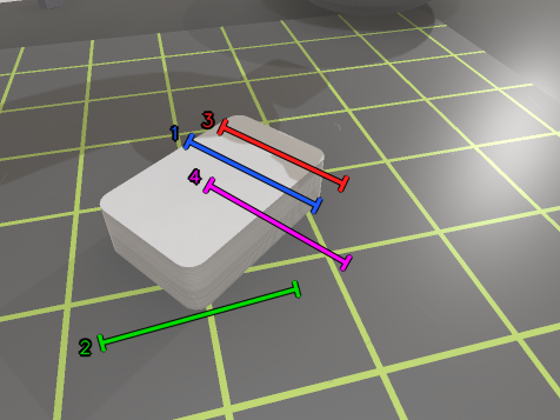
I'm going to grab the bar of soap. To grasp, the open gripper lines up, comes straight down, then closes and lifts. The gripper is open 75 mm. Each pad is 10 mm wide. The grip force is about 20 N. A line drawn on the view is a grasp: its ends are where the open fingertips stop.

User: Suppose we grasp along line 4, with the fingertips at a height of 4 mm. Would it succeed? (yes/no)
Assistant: no
